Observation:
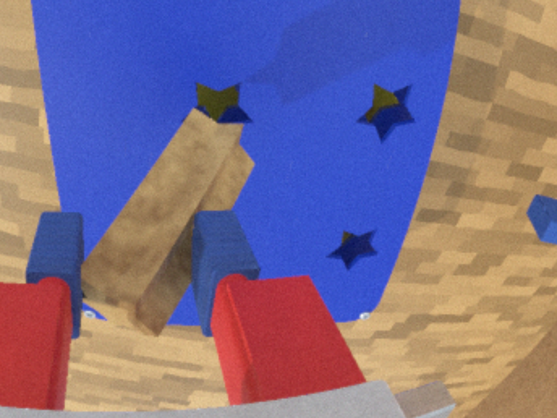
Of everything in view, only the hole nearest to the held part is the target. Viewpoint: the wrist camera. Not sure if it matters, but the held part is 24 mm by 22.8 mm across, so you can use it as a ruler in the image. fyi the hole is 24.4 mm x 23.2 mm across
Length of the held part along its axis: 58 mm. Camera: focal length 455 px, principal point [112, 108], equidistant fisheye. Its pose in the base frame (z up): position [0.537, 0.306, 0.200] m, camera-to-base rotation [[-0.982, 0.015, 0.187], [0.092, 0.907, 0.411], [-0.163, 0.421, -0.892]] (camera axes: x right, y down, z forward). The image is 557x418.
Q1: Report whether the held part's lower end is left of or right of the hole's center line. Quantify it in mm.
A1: left, 0.6 mm
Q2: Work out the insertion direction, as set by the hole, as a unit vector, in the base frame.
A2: [0.00, 0.00, -1.00]
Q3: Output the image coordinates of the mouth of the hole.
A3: [218, 111]
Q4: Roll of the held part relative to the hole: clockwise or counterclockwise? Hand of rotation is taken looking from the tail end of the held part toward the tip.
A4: clockwise
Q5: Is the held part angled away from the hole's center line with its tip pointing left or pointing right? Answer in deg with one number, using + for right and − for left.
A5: 27
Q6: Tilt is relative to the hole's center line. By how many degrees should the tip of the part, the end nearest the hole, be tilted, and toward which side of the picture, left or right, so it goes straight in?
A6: 27° to the left
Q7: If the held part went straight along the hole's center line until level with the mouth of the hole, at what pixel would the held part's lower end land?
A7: [216, 108]
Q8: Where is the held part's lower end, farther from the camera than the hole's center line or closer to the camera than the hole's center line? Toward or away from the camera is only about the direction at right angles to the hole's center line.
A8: closer
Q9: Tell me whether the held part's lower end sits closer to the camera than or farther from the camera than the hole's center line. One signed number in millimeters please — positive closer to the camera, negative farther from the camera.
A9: 1.0
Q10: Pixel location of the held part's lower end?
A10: [218, 138]
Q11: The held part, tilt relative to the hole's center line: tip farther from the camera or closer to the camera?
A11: closer
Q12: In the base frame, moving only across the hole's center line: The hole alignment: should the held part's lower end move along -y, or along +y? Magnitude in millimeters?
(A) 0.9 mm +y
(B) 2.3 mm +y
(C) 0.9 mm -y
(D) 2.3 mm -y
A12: A
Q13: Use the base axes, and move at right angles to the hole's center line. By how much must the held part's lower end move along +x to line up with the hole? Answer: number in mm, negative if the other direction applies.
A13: -0.7
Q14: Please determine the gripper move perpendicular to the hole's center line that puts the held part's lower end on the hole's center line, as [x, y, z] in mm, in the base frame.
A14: [-0.7, 0.9, 0.0]
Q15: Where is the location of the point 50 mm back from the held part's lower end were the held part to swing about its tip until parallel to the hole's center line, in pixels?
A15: [227, 261]
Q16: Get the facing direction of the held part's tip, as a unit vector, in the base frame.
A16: [-0.43, -0.28, -0.86]
